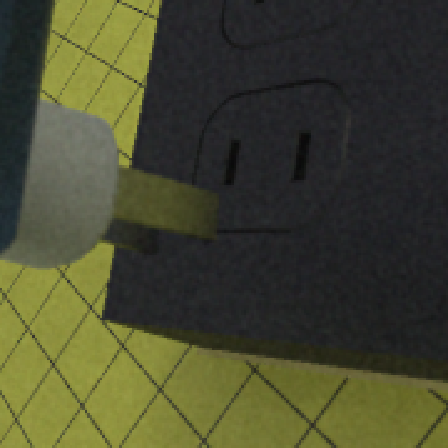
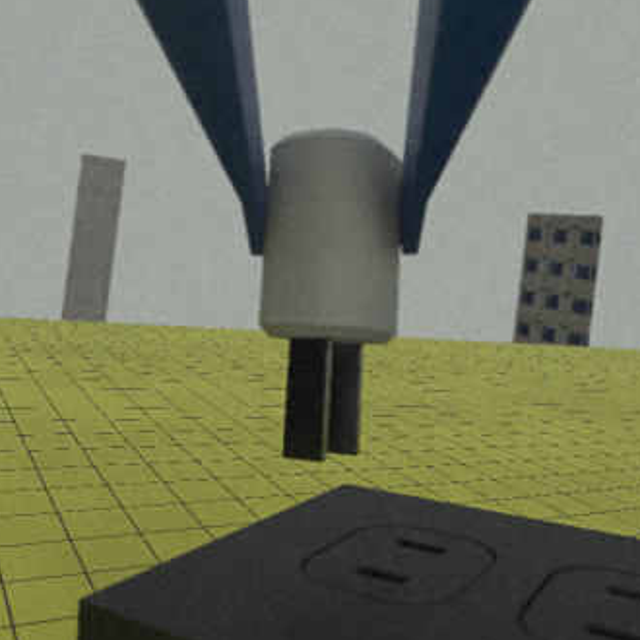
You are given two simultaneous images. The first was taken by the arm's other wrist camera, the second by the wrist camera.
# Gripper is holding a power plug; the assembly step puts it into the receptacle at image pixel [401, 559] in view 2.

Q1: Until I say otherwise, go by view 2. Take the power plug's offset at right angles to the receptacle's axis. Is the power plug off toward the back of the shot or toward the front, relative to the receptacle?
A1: Toward the back
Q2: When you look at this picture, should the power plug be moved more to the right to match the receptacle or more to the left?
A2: right
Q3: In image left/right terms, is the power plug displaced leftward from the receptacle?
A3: Yes
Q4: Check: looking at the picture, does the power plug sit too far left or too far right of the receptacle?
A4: Too far left
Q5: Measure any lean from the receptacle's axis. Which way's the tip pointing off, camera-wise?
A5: Toward the camera.
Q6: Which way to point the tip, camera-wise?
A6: Away from the camera.
